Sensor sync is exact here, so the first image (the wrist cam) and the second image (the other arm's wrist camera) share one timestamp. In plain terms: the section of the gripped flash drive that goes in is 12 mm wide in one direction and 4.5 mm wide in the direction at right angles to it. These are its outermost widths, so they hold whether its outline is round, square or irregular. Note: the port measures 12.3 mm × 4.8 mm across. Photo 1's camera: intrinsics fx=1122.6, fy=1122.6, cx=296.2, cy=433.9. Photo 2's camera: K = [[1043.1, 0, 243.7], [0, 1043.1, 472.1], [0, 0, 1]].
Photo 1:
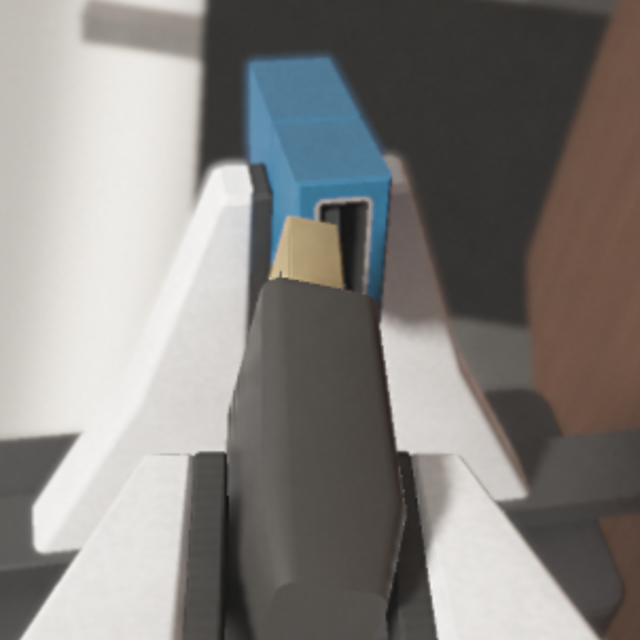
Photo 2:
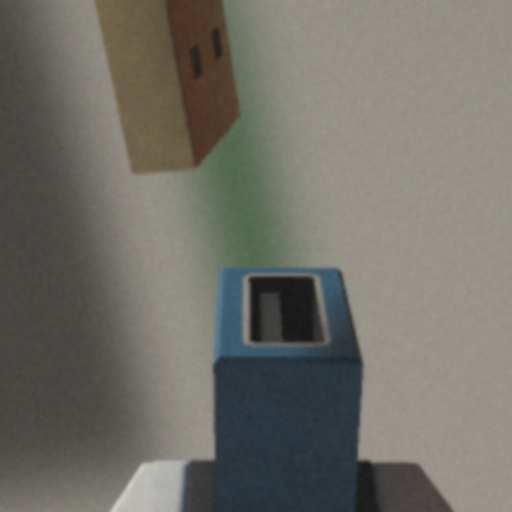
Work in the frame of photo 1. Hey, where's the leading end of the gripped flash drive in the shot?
[295, 277]
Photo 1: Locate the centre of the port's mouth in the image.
[341, 258]
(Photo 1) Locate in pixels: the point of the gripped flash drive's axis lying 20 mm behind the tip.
[302, 425]
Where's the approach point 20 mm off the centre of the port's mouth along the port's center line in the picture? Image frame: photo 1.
[391, 380]
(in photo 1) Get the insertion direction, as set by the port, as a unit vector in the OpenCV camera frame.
[-0.18, -0.63, 0.76]
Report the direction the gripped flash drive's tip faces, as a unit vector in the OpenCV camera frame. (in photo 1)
[-0.02, -0.65, 0.76]
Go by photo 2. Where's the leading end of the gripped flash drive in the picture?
[189, 146]
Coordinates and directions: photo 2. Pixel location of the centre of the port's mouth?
[284, 307]
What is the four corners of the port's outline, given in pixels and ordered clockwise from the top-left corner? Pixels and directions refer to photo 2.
[248, 276], [314, 276], [325, 344], [249, 344]
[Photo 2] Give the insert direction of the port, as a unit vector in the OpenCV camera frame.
[0.00, 0.86, 0.51]
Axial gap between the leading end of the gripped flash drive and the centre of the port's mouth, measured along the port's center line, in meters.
0.0097 m
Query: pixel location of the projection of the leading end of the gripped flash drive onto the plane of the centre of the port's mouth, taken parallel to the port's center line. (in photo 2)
[193, 285]
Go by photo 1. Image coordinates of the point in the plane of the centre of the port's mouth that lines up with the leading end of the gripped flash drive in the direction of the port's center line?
[277, 223]
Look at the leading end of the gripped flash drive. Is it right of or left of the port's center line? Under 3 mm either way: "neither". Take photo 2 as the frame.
Left
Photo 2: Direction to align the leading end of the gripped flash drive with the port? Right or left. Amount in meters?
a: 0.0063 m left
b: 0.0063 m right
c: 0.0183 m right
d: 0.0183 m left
b
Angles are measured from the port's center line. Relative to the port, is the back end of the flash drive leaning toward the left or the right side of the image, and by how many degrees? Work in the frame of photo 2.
Toward the left side, 8.9 degrees
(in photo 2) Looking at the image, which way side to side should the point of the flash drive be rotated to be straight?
Left
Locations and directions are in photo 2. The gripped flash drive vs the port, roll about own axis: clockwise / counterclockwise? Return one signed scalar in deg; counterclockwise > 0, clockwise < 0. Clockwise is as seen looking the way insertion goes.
-13.0
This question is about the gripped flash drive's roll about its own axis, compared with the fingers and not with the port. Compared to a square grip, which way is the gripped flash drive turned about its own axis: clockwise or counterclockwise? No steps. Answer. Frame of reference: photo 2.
Clockwise
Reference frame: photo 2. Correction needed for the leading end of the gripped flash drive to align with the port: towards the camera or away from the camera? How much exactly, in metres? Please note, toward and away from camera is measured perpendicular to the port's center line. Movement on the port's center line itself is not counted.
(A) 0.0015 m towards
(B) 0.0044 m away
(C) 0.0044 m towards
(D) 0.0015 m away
C
